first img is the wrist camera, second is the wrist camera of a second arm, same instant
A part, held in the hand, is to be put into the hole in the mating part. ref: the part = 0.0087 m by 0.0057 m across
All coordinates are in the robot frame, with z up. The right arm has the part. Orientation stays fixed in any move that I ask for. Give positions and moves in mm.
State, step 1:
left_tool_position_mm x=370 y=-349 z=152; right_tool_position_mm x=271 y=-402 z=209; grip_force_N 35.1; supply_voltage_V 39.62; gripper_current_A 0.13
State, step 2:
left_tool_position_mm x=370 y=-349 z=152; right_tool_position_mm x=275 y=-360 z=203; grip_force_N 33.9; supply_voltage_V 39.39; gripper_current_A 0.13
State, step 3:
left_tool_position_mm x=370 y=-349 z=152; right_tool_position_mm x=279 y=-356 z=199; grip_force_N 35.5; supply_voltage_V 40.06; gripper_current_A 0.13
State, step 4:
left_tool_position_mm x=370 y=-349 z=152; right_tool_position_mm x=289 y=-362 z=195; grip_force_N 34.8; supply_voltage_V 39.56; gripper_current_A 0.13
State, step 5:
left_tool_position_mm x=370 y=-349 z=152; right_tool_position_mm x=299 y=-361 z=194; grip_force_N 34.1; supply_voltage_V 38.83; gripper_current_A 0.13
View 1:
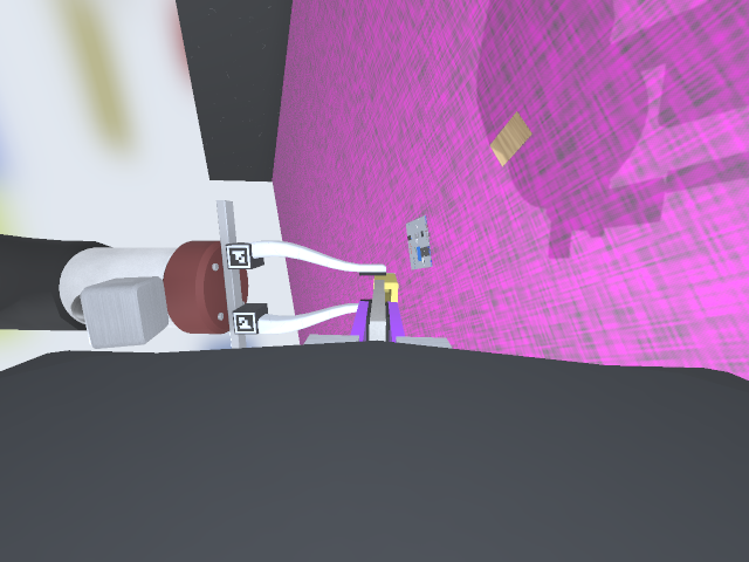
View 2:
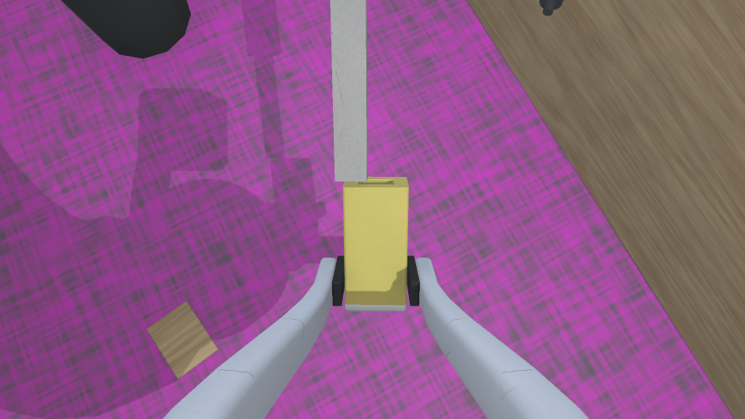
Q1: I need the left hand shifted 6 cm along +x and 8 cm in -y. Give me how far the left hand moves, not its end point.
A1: x=60 y=-80 z=0
